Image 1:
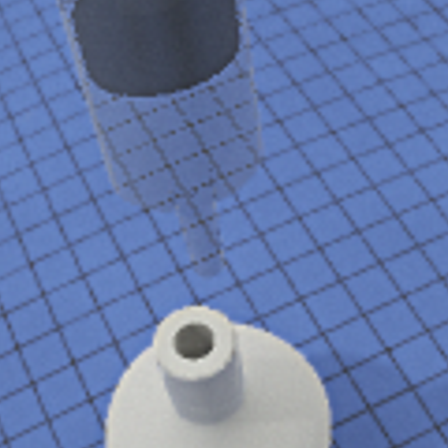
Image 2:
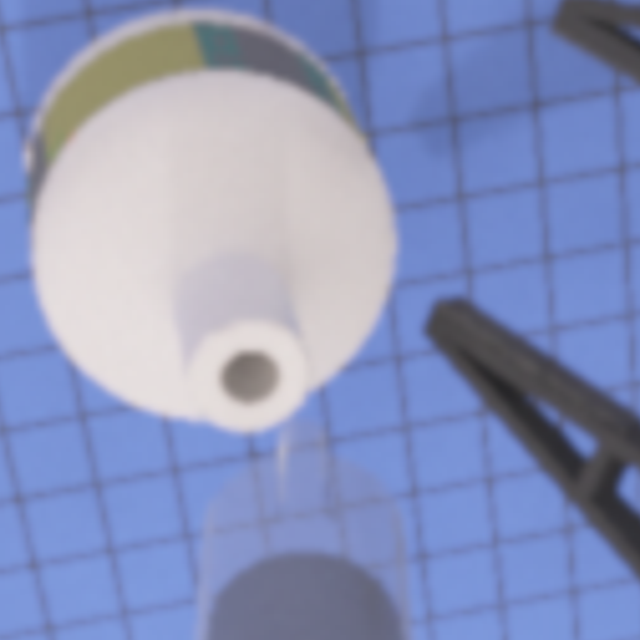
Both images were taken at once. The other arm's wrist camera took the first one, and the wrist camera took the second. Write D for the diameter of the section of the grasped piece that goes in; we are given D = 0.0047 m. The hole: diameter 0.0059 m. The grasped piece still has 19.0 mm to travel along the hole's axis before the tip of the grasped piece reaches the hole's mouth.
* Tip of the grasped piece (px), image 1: (209, 266)
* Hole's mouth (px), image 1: (194, 341)
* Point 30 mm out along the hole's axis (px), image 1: (158, 204)
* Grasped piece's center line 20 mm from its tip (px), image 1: (180, 135)
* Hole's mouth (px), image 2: (250, 377)
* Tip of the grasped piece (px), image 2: (302, 437)
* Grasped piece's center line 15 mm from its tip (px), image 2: (303, 527)
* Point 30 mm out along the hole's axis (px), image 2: (295, 542)
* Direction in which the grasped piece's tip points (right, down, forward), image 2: [-0.02, -0.53, 0.85]
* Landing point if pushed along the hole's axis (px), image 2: (273, 339)
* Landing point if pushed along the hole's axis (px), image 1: (225, 345)
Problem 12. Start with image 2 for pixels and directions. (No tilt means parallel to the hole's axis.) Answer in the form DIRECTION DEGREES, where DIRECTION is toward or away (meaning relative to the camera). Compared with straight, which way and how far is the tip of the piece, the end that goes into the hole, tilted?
away 2.1
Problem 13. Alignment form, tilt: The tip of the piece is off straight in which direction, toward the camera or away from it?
The tip is off straight by 2.1° away from the camera.
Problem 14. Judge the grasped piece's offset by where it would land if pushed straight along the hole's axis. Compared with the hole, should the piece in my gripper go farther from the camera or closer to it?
It should go farther from the camera.
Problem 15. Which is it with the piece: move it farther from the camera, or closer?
Move it farther from the camera, 3 mm.
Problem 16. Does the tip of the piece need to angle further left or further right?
Further left
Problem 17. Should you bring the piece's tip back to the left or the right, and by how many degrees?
The left, 7.7°
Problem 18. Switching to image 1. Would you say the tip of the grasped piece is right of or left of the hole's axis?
Right
